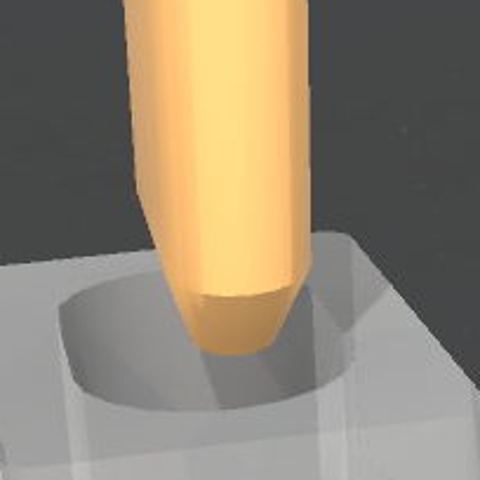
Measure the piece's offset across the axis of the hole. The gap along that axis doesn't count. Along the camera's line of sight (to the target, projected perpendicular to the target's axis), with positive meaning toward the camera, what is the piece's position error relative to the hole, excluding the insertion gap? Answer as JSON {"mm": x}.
{"mm": 1.4}

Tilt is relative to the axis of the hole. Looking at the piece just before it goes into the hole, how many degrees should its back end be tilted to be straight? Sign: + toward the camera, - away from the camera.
-9°

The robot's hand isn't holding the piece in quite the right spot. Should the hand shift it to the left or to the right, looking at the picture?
It should shift it to the left.

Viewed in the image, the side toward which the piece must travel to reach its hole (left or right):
Left

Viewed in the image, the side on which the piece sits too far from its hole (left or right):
Right
